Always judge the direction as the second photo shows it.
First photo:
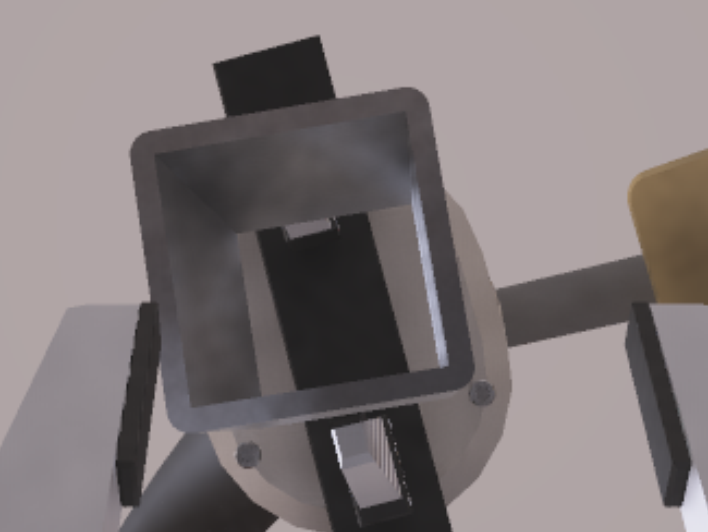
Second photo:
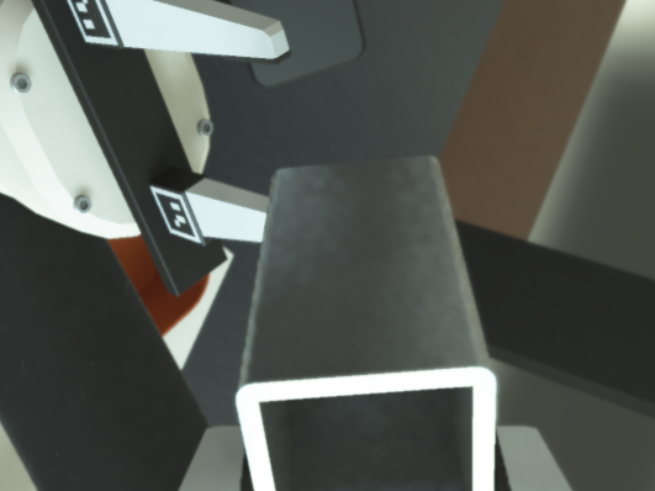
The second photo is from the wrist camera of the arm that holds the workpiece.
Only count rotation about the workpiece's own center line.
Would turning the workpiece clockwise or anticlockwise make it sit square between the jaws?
Clockwise
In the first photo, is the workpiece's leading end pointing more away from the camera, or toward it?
Toward
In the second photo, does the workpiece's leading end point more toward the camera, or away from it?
Away
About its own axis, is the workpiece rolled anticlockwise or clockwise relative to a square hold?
Anticlockwise
